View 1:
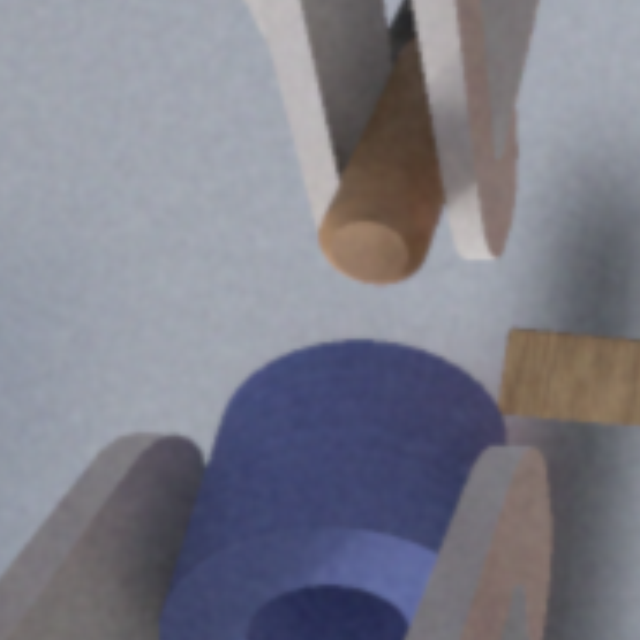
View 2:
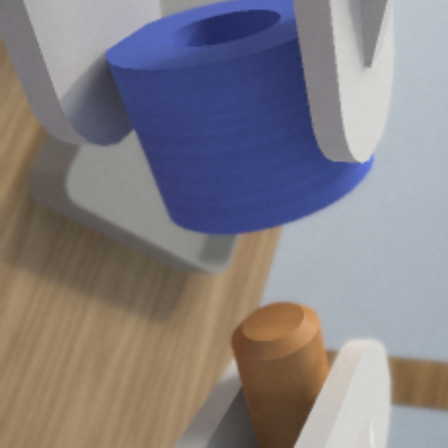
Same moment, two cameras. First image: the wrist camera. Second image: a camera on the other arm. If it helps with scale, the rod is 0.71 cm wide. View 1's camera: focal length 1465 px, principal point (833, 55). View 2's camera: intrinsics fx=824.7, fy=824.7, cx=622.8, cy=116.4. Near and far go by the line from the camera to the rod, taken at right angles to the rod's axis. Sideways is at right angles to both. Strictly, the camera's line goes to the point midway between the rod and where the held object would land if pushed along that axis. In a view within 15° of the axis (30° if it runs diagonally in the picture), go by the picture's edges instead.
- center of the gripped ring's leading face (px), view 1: (366, 441)
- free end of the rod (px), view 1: (369, 252)
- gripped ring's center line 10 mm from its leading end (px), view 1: (341, 572)
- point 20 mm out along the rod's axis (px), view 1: (275, 482)
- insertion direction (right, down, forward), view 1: [-0.02, -0.50, 0.87]
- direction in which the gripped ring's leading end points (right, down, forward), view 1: [-0.13, -0.52, 0.85]
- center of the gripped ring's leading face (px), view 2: (274, 180)
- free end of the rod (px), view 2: (273, 320)
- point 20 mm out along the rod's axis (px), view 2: (224, 112)
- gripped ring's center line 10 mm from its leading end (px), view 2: (241, 77)
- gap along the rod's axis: 9.3 mm
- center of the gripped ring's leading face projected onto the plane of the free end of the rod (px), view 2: (292, 265)
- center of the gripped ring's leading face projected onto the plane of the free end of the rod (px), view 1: (400, 341)
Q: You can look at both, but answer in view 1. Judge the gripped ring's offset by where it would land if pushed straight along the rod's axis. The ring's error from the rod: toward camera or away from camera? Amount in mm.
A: Away from camera, 6.5 mm.
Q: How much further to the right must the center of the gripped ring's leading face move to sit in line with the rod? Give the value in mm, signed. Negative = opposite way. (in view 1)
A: -3.9
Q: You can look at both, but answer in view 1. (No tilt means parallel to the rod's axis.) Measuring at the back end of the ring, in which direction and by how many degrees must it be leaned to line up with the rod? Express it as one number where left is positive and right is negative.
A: +6°
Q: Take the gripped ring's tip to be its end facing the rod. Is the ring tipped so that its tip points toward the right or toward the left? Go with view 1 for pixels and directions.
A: Its tip points toward the left.
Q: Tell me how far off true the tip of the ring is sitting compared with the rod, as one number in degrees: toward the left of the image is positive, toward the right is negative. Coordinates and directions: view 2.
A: -5°
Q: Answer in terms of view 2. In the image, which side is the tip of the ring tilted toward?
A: Right
